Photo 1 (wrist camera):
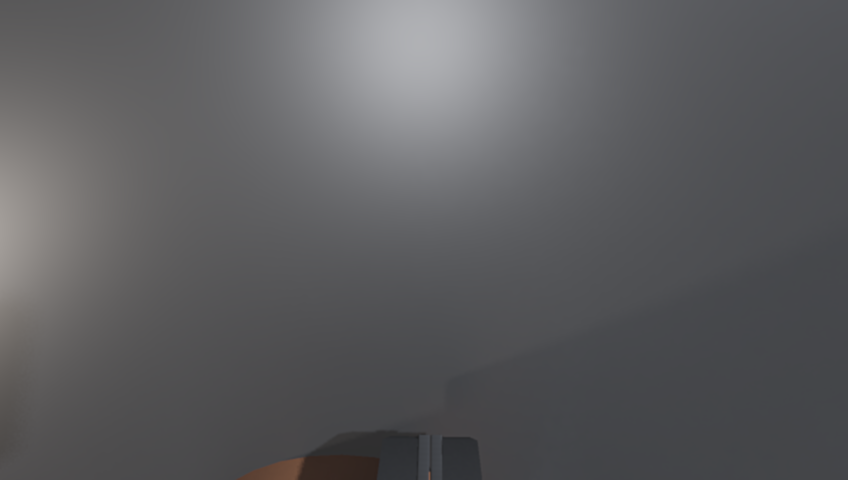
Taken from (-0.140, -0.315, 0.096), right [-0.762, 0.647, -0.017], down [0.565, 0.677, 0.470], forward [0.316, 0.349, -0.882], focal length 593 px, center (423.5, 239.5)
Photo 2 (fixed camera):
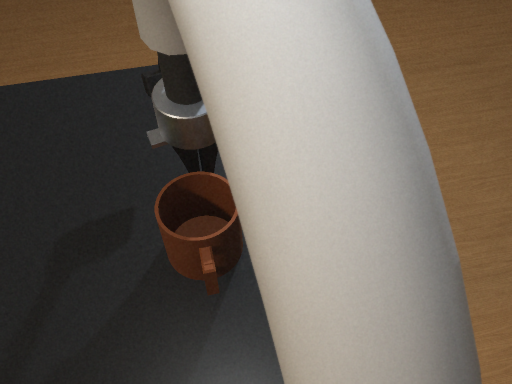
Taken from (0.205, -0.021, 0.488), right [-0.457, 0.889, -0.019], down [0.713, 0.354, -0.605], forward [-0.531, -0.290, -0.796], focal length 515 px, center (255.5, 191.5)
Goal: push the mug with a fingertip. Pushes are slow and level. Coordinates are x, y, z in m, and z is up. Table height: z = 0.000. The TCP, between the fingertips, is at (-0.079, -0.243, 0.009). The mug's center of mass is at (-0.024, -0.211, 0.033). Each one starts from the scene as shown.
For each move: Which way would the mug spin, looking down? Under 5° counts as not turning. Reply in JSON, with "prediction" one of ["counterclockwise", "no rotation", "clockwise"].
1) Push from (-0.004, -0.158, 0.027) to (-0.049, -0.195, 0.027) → {"prediction": "counterclockwise"}
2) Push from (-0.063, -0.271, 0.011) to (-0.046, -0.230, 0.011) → {"prediction": "clockwise"}
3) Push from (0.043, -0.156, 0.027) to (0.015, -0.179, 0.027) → {"prediction": "no rotation"}
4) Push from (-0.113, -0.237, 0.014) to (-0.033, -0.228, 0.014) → {"prediction": "counterclockwise"}
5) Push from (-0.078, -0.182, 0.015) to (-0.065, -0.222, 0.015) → {"prediction": "counterclockwise"}
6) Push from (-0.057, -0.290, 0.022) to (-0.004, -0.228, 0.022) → {"prediction": "counterclockwise"}
